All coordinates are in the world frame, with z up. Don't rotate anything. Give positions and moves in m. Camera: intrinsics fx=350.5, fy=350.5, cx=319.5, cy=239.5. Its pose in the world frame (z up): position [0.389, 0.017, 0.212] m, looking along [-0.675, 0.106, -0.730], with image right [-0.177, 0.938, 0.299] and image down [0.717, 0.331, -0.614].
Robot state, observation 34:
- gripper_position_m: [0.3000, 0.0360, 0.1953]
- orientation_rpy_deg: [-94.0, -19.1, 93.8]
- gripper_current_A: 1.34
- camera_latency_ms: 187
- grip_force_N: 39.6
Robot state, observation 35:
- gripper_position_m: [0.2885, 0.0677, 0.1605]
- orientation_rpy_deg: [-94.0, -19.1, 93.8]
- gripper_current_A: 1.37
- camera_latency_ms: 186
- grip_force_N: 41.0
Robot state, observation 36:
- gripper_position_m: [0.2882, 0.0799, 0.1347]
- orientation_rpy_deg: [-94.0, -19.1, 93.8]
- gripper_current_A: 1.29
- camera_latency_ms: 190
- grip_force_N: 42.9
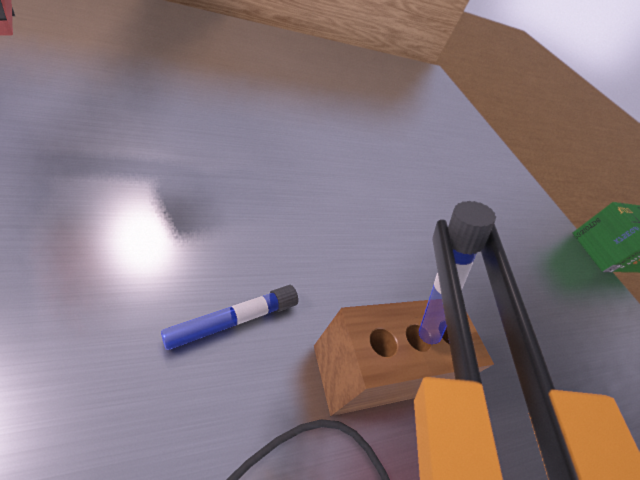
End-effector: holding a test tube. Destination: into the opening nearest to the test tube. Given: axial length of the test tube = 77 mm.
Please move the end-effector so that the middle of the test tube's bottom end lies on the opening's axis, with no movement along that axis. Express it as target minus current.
[-0.0020, -0.0012, 0.0000]
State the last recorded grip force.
42.9 N
